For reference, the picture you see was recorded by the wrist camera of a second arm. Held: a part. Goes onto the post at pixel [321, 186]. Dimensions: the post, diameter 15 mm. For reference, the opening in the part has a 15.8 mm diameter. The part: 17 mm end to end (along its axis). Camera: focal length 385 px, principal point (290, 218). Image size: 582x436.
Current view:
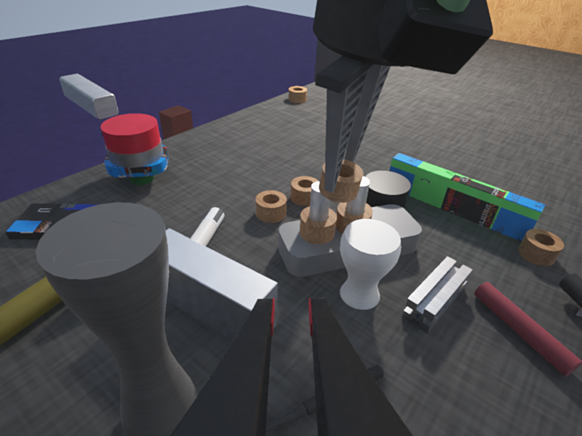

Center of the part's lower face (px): (337, 190)
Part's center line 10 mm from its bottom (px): (340, 179)
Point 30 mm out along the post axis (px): (325, 150)
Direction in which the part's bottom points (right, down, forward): [-0.12, 0.74, 0.67]
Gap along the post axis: 3.5 mm
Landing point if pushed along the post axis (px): (337, 194)
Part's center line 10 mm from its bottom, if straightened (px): (339, 178)
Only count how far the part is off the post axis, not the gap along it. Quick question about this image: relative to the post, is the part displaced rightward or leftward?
It's displaced rightward.
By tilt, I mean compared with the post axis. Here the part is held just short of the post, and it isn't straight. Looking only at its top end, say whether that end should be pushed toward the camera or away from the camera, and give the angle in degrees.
Away from the camera, 4°
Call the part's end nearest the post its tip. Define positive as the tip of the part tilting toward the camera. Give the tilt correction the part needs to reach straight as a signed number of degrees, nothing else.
4
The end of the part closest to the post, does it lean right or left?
It leans left.
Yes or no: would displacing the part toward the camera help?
No
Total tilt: 7°
